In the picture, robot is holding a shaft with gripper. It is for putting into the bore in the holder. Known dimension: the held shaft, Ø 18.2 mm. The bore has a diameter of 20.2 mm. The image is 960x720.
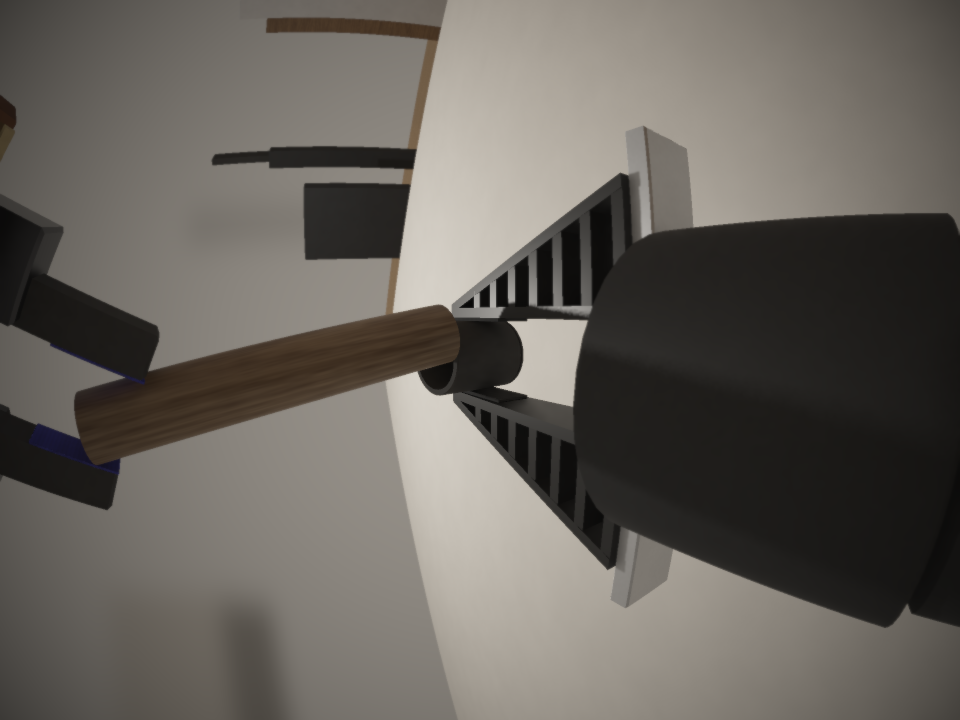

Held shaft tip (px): [442, 333]
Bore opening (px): [434, 359]
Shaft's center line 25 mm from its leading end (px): [368, 351]
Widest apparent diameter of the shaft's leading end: 59 px
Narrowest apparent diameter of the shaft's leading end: 31 px
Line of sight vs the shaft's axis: 58°
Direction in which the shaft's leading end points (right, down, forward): [0.78, -0.23, 0.58]
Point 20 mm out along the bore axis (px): [381, 364]
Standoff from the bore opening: 2.7 mm
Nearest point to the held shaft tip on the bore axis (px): [428, 359]
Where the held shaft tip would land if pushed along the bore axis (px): [449, 333]
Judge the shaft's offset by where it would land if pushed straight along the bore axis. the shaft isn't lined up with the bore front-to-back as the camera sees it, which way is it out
forward, toward the camera
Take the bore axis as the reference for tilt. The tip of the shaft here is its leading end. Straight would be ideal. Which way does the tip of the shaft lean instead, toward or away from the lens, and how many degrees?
Toward the lens, 5°
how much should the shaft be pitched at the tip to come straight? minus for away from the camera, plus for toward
-5°
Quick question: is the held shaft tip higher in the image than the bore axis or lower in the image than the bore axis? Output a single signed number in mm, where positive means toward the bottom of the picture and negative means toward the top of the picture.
-7.9
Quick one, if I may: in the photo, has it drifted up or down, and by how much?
Up, 7.9 mm
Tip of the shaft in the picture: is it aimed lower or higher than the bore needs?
higher
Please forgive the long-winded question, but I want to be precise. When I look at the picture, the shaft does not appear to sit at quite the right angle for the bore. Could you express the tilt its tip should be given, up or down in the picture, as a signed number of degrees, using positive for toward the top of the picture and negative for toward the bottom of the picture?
-9°
